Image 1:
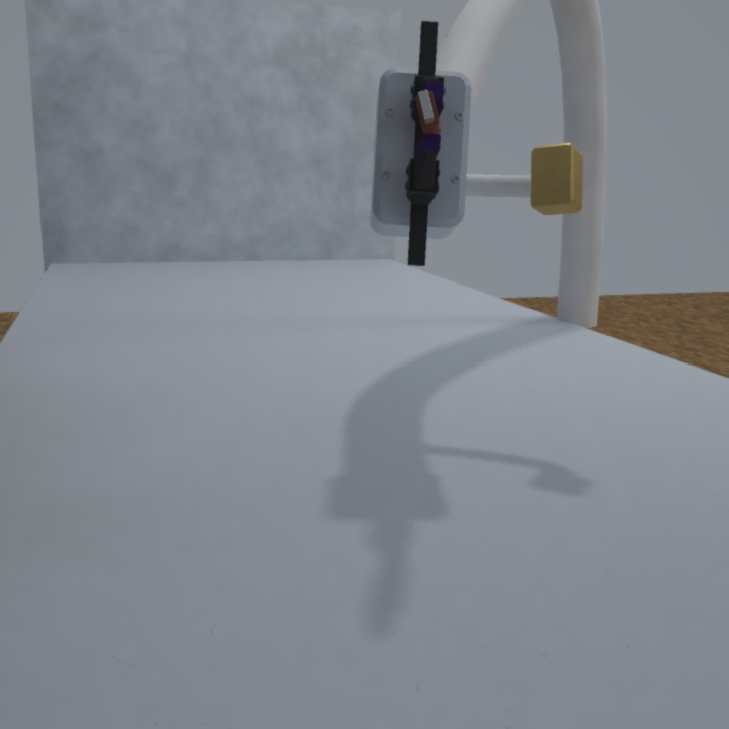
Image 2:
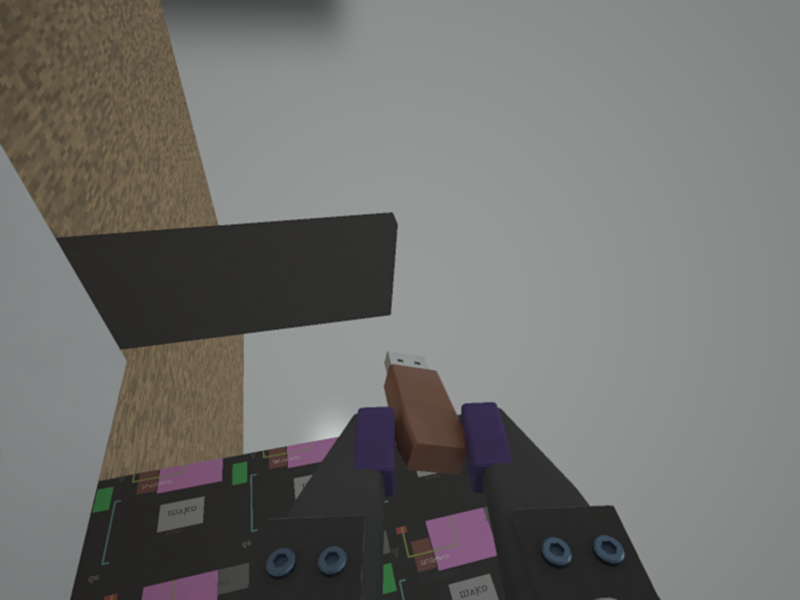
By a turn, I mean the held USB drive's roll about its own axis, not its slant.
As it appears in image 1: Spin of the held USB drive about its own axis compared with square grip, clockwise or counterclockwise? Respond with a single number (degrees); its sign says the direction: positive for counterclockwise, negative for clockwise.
17

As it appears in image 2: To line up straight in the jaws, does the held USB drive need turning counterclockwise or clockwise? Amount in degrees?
counterclockwise, 17°

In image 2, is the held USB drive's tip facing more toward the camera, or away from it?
away
